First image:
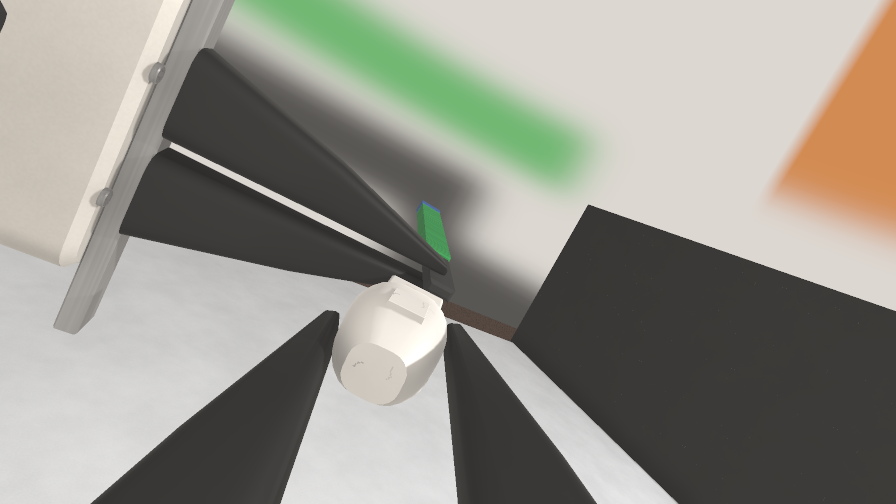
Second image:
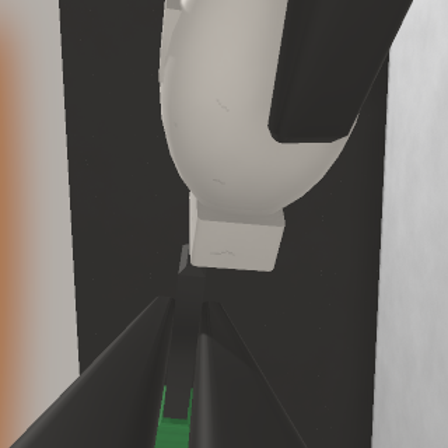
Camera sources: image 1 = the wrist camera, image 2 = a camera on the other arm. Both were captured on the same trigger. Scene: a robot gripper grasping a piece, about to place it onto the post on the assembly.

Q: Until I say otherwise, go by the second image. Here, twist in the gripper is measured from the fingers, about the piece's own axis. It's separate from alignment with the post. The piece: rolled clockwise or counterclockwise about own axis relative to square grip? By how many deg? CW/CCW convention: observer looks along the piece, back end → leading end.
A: Clockwise, 18°
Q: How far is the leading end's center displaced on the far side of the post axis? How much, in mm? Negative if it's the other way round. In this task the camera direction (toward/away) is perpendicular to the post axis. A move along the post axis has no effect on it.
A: -7.5
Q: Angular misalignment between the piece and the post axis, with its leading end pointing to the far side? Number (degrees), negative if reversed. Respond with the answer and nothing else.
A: 10
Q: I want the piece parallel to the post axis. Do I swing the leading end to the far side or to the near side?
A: Near side
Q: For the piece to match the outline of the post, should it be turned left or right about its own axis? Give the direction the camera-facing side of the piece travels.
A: Left
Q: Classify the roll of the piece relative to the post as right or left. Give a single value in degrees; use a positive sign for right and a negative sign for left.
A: 6
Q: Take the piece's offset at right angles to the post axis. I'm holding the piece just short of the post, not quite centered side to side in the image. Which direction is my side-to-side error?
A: Rightward.
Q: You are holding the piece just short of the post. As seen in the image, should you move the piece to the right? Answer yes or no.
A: No
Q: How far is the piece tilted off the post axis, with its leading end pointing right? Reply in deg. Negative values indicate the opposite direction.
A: -2
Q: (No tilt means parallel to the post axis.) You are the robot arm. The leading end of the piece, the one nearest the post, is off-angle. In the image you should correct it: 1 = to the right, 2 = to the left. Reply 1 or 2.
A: 1
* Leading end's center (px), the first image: (410, 303)
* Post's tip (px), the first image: (439, 291)
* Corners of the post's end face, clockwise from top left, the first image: (431, 283), (450, 293), (447, 299), (428, 288)
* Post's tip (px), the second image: (194, 255)
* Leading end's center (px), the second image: (229, 231)
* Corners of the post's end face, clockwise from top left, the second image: (189, 243), (202, 245), (199, 267), (186, 265)
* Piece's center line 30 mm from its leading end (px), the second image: (268, 33)
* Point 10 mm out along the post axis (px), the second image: (201, 199)
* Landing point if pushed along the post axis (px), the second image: (221, 284)
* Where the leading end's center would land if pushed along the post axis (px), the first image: (410, 291)
